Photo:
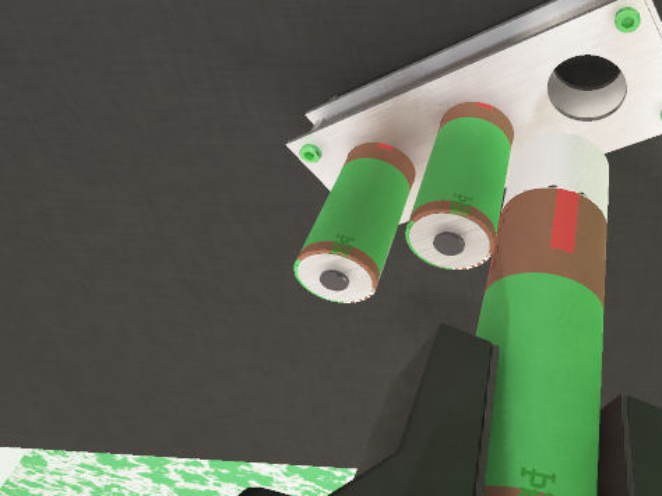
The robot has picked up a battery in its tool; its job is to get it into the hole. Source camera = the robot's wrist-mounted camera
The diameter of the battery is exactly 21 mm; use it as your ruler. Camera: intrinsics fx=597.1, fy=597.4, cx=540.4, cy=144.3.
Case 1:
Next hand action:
Swing the battery's tail end 2 deg right and 4 deg closer to the camera, pivoting on its tip. Shift the battery 6 mm right and 4 mm farther from the camera. Then slide it straight in.
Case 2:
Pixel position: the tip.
(560, 167)
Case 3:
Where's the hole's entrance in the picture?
(586, 89)
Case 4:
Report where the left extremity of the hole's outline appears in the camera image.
(547, 88)
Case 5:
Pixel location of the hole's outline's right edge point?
(626, 90)
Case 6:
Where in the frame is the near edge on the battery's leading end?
(561, 131)
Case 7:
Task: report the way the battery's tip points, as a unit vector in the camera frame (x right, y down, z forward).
[0.11, -0.67, 0.73]
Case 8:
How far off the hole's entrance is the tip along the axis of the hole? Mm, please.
37 mm
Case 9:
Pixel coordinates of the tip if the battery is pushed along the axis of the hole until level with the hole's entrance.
(566, 76)
